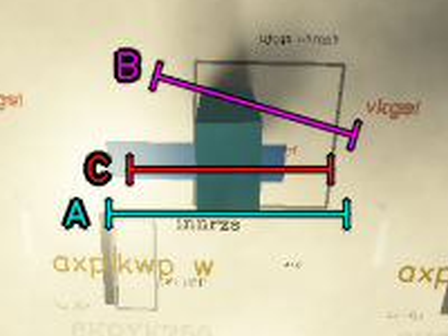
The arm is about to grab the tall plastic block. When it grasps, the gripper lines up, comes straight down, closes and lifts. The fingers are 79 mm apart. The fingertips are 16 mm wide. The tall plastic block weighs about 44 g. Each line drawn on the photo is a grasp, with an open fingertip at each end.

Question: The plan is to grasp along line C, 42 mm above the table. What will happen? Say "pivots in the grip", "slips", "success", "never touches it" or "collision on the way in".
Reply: success
